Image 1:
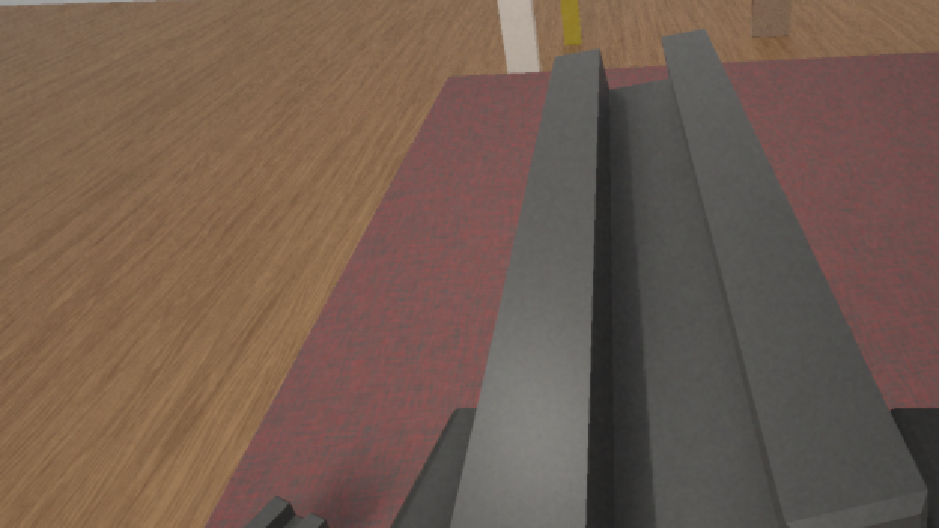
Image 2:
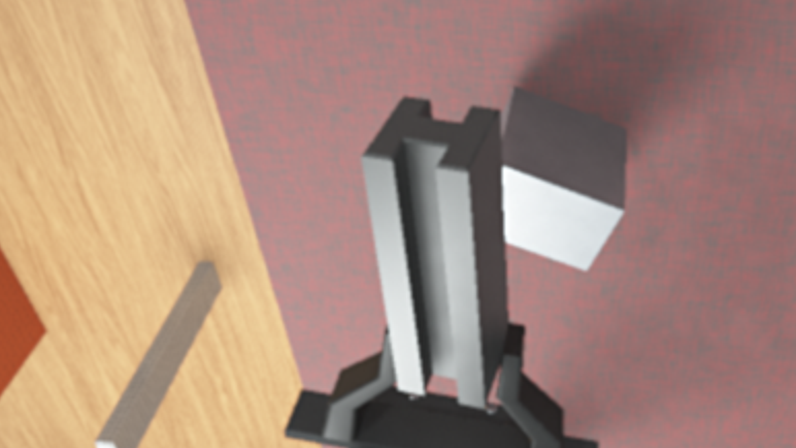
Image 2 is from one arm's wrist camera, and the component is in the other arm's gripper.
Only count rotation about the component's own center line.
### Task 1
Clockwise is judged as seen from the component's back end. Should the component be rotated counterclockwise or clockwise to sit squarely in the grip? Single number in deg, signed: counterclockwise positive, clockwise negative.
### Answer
-9
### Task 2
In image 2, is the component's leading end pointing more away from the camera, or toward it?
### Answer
Toward
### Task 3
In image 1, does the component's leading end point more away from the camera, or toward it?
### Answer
Away
